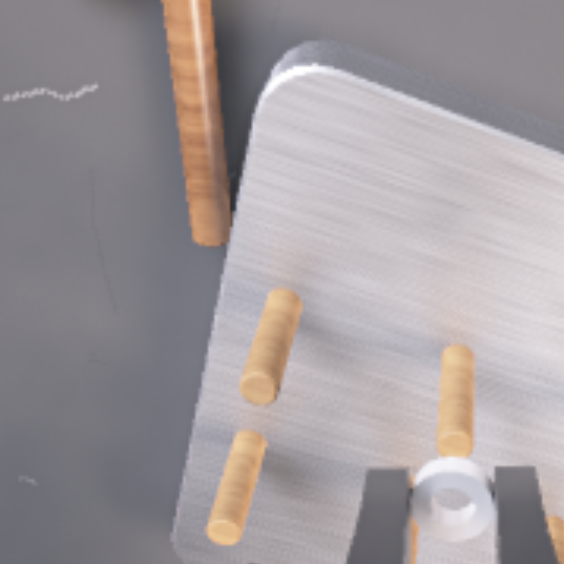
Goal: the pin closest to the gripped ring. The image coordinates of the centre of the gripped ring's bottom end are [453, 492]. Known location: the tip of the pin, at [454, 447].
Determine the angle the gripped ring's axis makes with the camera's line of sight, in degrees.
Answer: 33
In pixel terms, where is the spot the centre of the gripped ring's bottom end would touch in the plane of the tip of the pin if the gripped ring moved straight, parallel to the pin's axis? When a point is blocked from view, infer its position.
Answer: [454, 452]
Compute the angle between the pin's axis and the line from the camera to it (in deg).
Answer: 37
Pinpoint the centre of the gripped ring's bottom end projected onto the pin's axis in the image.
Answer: [453, 487]
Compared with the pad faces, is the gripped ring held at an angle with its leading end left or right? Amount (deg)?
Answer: Can't tell exactly from this view: somewhere between 20° left and 8° right. I'd look again from closer, or from another side.
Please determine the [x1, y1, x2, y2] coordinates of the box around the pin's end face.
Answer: [438, 435, 470, 460]
